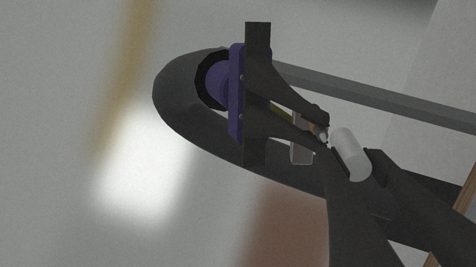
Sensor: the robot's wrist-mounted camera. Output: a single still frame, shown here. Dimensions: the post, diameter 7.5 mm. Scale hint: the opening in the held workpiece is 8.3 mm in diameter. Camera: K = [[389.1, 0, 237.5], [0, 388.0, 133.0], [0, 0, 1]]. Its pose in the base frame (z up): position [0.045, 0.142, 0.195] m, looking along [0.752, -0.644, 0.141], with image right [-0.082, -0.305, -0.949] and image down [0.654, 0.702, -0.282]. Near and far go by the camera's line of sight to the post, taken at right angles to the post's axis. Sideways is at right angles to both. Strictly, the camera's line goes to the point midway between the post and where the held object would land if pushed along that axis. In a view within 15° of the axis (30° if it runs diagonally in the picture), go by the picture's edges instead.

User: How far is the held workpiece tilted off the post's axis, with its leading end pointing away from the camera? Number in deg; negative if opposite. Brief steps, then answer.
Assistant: If it were straight, the held workpiece would be seen about 21° from end-on
It's seen about 22° from end-on
Its tail end leans 22 - 21 = 1° further from the camera, so its leading end points nearer to the camera
=> -1
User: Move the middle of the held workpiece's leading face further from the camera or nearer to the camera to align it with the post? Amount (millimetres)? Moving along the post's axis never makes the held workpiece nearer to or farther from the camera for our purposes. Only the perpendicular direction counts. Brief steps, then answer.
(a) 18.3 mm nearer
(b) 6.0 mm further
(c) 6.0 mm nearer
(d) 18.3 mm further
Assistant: Leading end at [341, 138], post at [324, 140]
Gap along the axis ≈ 22.9 mm
Pushed straight on, it lands at [334, 125]
Its miss has a component of 10.3 px nearer to the camera
Scale that way ≈ 1.72 px/mm
Offset = 10.3 / 1.72 = 6.0 mm
=> b
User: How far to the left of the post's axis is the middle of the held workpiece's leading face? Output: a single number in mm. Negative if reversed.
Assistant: -8.3
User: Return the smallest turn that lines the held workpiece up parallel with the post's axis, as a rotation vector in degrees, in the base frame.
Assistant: [0, 0, 1]
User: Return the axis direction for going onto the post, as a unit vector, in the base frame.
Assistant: [0.51, -0.85, 0.14]
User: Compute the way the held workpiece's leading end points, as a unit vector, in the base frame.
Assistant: [0.49, -0.86, 0.15]
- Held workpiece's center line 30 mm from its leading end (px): [353, 162]
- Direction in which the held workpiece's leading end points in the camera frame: [0.08, -0.33, 0.94]
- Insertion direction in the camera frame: [0.08, -0.30, 0.95]
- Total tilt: 1°
